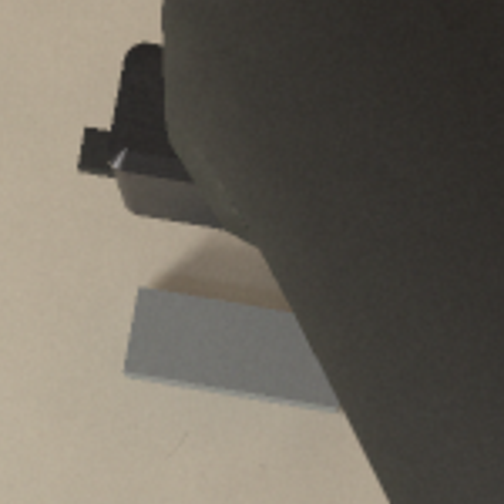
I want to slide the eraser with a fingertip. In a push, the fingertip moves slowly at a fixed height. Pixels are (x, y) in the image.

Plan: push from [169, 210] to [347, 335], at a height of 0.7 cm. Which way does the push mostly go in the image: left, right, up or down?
right

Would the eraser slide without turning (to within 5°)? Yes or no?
No
